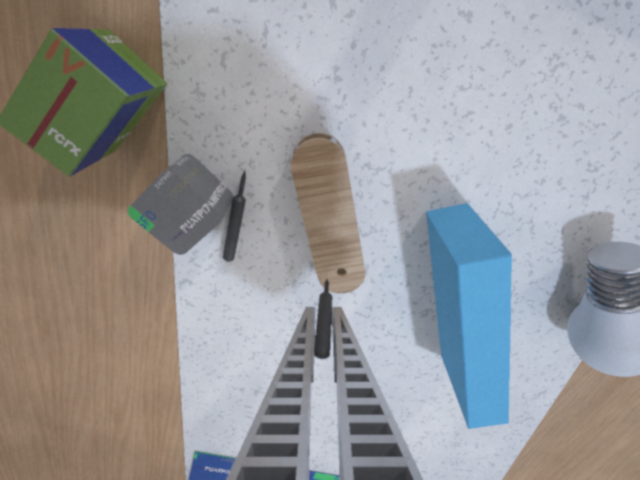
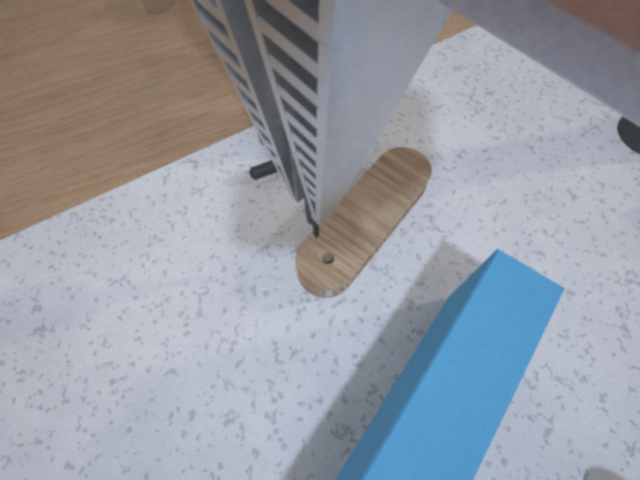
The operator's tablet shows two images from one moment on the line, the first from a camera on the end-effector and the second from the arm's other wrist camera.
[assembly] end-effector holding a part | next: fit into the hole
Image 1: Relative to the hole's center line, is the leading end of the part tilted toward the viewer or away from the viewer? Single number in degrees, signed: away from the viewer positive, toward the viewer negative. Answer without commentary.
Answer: 1
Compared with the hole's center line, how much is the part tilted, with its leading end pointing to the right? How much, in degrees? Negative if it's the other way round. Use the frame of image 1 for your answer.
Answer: 3
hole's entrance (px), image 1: (341, 272)
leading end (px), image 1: (327, 278)
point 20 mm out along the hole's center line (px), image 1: (343, 296)
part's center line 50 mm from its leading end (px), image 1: (322, 351)
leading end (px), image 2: (316, 238)
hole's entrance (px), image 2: (327, 258)
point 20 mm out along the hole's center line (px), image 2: (328, 236)
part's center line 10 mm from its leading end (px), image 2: (315, 225)
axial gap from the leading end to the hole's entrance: 6.1 mm
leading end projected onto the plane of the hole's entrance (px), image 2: (316, 244)
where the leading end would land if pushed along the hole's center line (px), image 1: (326, 272)
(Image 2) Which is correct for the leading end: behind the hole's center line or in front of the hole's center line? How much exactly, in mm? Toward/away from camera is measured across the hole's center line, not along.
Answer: behind, 6.1 mm
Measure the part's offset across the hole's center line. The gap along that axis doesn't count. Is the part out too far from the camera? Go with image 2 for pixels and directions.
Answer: Yes
